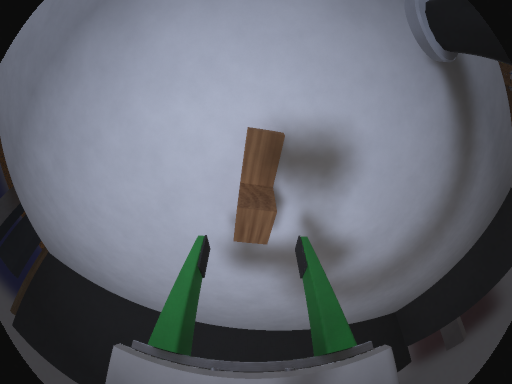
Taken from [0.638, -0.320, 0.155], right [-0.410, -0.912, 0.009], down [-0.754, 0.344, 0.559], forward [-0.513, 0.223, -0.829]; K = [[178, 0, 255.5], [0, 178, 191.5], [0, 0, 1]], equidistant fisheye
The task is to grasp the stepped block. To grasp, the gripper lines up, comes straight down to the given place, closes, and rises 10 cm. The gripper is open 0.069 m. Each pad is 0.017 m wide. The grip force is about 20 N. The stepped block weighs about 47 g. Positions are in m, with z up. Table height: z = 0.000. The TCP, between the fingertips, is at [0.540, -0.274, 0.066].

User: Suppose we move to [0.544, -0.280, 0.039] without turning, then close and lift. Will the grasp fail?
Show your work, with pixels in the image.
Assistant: Open fingertips: [217, 213] and [295, 214]
Their height above the table: 0.039 m
Way in: clear.
The fingers overlap it by 0.007 m from their tips.
Width at the pads: 0.034 m
Once gripped, the pads press on it about 5° from head-on.
Weight: about 47 g
Center of mass: [255, 200], 0.000 m horizontally from the middle of where it's gripped
The pads can hold that.
Answer: No.

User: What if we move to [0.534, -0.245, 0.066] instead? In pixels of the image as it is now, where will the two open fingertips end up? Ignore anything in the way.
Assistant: [186, 253] and [265, 256]

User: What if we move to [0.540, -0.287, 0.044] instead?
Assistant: [225, 218] and [305, 218]

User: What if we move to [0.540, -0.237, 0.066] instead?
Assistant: [176, 250] and [254, 254]

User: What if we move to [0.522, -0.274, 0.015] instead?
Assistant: [227, 215] and [292, 215]

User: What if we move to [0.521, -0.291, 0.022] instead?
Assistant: [241, 215] and [309, 214]

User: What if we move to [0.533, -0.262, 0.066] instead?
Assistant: [202, 250] and [285, 251]

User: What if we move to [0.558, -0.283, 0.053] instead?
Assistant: [208, 212] and [298, 213]
